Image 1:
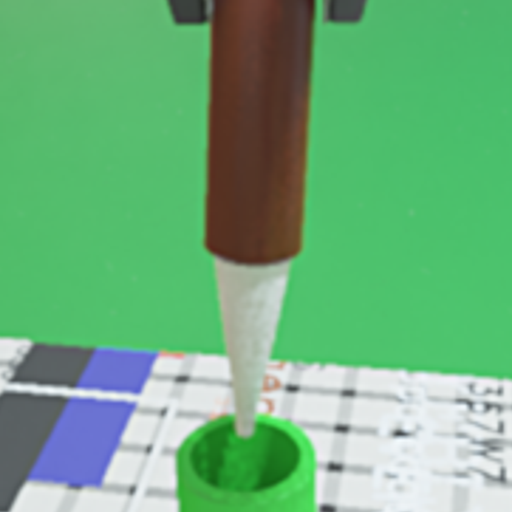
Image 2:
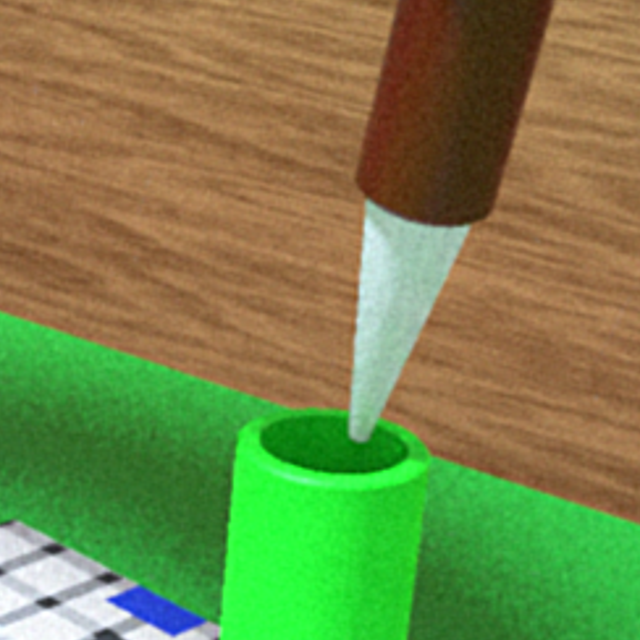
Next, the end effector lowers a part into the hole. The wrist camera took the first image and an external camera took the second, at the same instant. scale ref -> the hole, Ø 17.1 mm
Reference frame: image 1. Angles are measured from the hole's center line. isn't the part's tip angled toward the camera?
yes
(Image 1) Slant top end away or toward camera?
toward
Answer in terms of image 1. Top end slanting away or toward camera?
away
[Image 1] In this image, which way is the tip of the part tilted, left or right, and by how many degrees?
Left, 4 degrees
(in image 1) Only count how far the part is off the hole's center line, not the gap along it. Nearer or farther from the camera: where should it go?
nearer
